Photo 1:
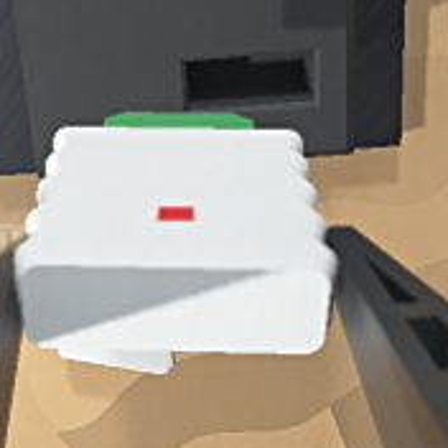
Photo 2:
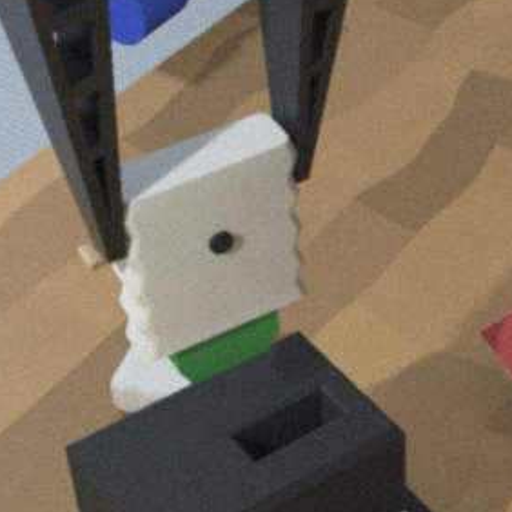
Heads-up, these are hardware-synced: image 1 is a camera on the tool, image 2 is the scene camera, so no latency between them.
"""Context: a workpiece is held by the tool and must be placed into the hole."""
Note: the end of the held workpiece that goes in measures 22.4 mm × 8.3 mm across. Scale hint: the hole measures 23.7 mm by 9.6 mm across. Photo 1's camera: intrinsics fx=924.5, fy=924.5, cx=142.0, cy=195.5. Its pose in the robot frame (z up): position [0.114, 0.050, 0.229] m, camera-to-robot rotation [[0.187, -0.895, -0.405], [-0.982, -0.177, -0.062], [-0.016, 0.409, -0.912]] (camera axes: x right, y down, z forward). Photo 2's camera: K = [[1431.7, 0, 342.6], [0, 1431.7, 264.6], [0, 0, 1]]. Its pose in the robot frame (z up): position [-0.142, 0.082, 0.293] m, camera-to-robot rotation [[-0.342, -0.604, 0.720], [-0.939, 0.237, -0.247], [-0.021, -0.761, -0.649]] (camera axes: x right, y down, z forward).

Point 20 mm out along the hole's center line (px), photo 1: (261, 118)
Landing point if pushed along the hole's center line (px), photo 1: (175, 81)
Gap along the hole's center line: 26.6 mm
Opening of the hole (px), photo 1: (250, 82)
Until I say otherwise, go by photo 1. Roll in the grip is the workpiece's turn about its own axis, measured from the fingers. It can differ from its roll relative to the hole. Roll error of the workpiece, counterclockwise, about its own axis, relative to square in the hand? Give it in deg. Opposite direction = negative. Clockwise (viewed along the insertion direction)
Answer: -5
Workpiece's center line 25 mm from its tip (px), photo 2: (211, 268)
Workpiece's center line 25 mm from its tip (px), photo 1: (176, 199)
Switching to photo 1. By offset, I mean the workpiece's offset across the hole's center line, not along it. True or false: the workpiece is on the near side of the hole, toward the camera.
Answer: True
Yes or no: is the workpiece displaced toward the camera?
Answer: Yes
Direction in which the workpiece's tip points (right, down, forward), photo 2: [0.03, 0.73, 0.68]
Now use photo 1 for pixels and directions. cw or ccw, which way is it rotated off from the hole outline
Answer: cw
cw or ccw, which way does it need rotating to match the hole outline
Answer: ccw
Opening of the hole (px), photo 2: (289, 421)
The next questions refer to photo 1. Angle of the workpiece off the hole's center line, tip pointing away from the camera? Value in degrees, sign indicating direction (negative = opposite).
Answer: -1
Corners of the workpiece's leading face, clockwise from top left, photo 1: (125, 112), (232, 113), (230, 150), (126, 148)
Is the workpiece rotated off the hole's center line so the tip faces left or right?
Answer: Right
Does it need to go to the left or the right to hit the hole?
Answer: right
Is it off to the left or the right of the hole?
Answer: left
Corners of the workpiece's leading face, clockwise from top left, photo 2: (179, 365), (252, 333), (266, 351), (193, 384)
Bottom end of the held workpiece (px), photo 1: (178, 131)
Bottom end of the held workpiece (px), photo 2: (223, 358)
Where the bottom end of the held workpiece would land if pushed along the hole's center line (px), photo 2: (232, 446)
